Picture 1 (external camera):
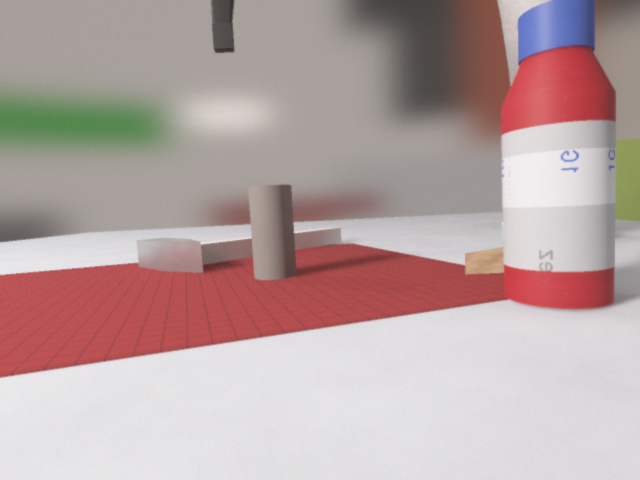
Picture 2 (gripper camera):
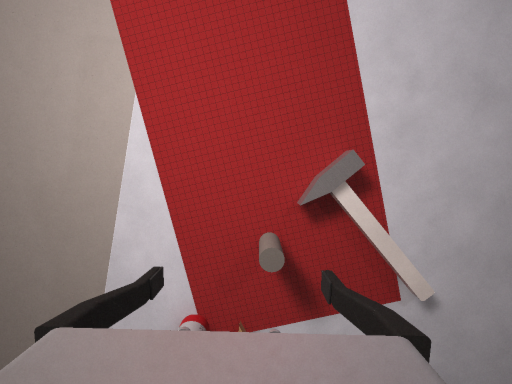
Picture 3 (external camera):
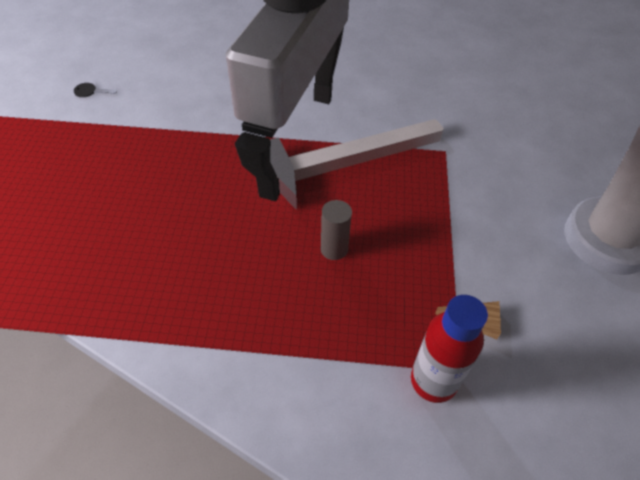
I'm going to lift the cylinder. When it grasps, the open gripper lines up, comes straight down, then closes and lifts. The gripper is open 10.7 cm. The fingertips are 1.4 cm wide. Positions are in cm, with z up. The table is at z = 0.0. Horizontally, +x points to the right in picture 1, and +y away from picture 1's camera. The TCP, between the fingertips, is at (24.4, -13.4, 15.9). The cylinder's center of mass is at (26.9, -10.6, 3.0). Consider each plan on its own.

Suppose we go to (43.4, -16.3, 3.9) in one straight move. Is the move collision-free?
No.

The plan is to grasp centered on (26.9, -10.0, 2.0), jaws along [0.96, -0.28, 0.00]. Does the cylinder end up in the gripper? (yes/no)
yes

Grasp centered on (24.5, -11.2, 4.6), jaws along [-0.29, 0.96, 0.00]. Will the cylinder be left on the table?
Yes

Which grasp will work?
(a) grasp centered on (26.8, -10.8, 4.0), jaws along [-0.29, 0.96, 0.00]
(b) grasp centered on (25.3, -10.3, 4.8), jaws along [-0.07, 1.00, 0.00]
(a)

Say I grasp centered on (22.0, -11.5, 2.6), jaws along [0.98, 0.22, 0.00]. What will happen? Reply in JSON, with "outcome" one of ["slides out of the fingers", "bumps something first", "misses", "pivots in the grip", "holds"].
{"outcome": "bumps something first"}

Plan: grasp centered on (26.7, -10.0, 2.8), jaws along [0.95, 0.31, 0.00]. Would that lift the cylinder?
Yes

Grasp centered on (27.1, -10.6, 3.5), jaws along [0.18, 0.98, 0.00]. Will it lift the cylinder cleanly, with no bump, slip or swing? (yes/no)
yes

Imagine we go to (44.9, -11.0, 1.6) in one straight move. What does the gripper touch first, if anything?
The bottle

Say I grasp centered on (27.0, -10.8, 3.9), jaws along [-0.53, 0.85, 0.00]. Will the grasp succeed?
Yes

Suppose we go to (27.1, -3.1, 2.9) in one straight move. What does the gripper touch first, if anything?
The cylinder

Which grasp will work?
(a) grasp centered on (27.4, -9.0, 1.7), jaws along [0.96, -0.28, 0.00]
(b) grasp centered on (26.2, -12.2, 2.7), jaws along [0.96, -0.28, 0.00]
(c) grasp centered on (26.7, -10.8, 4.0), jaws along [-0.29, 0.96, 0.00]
(c)
